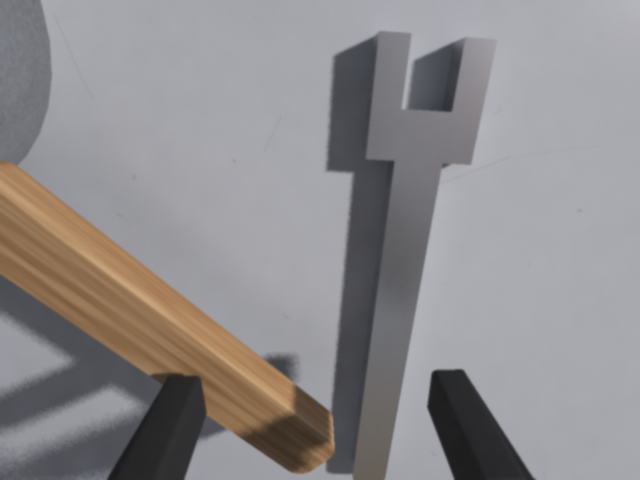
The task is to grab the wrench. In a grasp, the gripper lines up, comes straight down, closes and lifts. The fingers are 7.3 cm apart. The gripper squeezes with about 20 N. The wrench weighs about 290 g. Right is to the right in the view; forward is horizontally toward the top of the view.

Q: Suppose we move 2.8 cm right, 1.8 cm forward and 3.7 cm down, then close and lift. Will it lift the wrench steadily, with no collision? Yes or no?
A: Yes

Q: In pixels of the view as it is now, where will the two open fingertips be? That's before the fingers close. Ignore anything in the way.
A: [295, 290] and [475, 286]

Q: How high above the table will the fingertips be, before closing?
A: 0.6 cm
